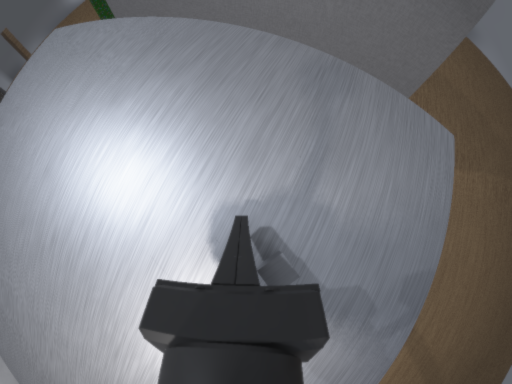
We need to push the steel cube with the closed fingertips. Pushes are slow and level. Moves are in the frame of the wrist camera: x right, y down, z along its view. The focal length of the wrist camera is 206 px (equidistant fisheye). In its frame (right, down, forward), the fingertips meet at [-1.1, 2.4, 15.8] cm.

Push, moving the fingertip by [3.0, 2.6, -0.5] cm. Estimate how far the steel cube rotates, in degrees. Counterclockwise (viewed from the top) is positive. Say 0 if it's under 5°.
-20
